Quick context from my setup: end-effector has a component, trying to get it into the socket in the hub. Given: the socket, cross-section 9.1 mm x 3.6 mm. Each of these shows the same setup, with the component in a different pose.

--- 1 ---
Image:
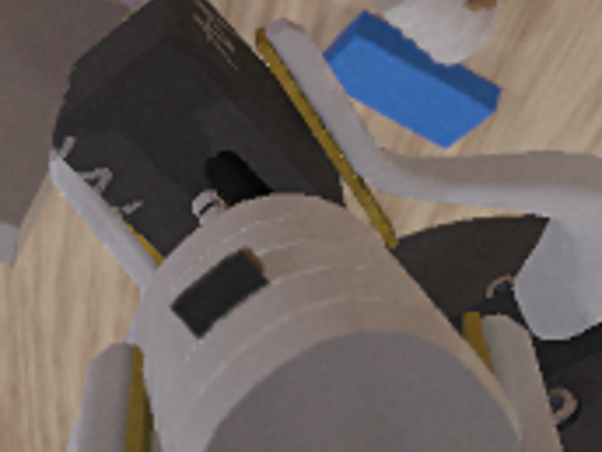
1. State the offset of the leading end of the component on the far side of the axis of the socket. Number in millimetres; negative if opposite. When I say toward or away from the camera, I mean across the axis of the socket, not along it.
3

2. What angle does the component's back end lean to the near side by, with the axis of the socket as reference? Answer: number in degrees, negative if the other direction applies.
9.2

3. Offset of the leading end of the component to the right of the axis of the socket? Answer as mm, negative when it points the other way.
-2

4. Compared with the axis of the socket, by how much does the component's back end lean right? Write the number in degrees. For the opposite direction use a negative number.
9.7

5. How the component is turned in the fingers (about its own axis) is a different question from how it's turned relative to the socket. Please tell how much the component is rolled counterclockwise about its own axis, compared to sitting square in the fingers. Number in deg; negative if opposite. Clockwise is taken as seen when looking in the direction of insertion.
32.9
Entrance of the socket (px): [244, 190]

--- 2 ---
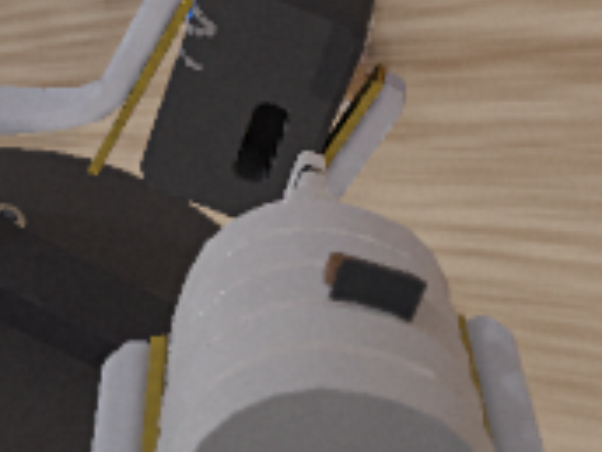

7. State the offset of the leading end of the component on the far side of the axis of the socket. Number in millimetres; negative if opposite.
-2

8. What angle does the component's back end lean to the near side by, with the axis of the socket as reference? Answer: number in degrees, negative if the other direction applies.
5.7

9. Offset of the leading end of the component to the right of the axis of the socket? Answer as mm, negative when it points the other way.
5

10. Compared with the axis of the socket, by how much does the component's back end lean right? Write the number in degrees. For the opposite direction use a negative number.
7.3

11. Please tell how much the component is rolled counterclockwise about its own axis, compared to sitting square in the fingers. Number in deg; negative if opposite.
-22.4
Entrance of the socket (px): [261, 143]

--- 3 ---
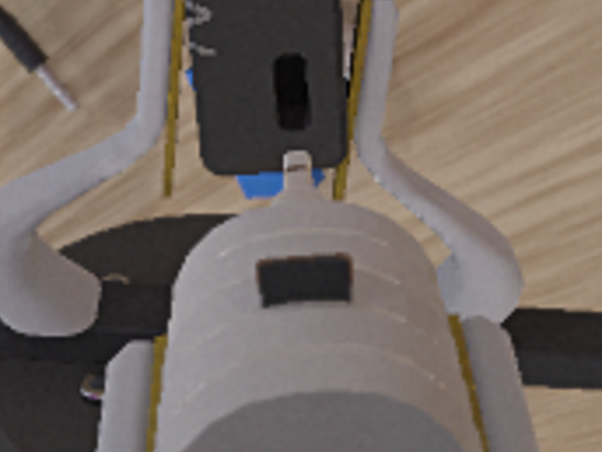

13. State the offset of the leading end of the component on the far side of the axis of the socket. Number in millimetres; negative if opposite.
0

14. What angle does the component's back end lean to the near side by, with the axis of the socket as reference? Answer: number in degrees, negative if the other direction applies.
0.0

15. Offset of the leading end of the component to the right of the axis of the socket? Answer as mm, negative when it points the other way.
0

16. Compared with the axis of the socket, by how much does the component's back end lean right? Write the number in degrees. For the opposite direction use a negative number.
0.0

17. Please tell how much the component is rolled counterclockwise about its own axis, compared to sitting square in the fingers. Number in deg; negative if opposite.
0.0
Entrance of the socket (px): [292, 93]

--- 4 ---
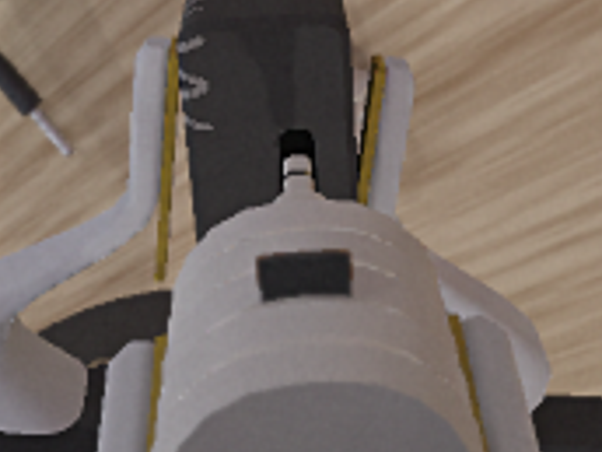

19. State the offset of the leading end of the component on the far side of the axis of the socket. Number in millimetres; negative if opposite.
-2

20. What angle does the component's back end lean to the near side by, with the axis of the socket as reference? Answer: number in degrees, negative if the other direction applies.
0.0

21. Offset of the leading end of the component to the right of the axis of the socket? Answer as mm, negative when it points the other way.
0

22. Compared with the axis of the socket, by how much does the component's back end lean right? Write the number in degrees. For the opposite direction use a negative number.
0.0

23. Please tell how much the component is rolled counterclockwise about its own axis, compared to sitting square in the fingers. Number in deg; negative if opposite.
0.0
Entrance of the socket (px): [298, 172]

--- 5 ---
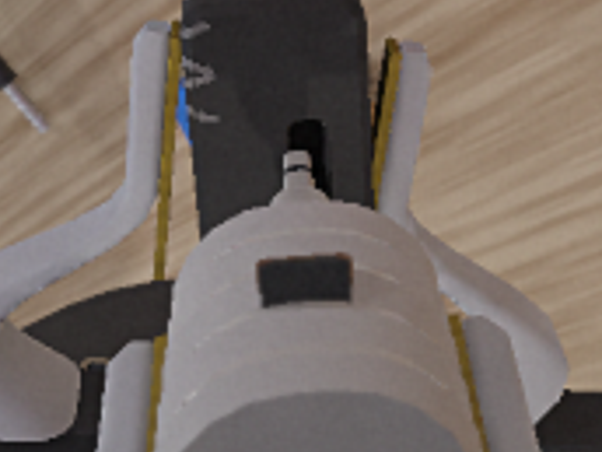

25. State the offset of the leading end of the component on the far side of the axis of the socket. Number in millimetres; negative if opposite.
1

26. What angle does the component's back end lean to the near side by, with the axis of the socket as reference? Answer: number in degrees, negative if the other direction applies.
0.4

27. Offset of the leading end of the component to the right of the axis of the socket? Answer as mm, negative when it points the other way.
-1

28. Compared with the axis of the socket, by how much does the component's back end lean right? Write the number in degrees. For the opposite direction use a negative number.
-1.3

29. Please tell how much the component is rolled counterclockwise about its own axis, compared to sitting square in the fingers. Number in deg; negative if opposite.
0.0
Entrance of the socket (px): [309, 165]

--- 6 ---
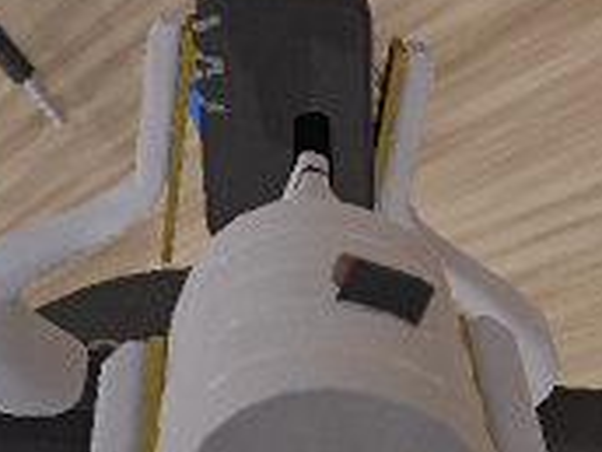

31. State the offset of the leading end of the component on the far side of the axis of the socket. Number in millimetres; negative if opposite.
0

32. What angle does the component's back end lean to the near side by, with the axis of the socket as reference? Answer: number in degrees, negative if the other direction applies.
0.0

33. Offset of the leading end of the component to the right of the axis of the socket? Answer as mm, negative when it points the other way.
-1

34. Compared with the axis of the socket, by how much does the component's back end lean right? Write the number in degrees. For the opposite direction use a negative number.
0.0

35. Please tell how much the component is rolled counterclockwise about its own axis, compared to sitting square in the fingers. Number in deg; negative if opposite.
-25.3
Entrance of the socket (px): [313, 156]

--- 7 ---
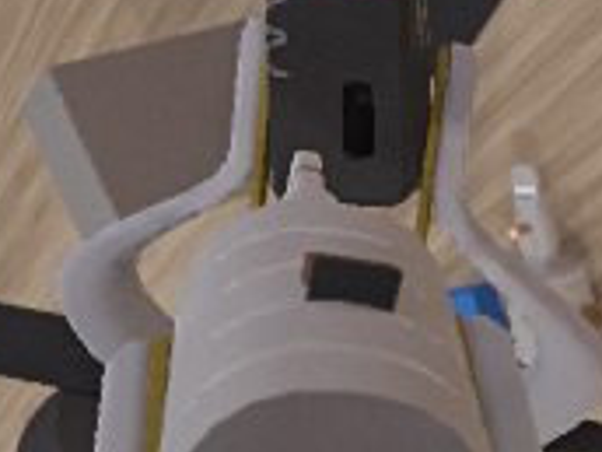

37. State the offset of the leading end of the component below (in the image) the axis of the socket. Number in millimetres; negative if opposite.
3

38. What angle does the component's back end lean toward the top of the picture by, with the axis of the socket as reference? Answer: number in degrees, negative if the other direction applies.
-16.8

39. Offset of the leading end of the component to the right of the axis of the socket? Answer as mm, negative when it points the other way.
0

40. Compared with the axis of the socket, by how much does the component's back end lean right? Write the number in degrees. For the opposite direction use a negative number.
15.7

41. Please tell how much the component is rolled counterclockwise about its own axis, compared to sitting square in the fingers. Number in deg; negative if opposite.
-14.7
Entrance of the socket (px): [358, 121]

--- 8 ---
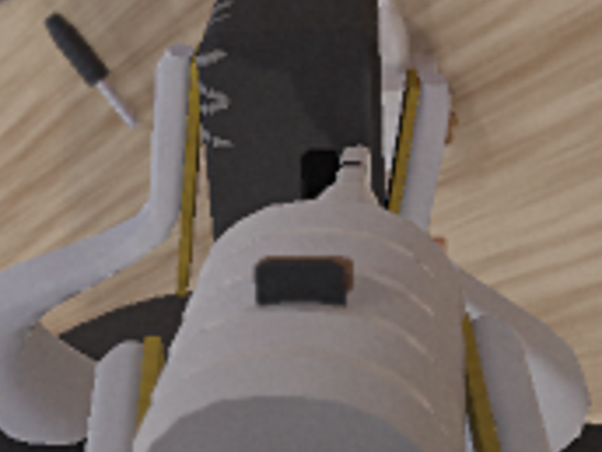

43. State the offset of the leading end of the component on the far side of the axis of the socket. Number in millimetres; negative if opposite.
-2

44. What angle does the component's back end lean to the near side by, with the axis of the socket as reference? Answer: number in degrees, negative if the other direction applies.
-0.7

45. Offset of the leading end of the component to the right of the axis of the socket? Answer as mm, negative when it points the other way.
4

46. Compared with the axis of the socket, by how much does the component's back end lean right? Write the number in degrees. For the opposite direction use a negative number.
-4.5

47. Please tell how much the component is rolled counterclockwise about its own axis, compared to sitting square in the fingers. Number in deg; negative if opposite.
0.0
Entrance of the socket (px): [321, 193]
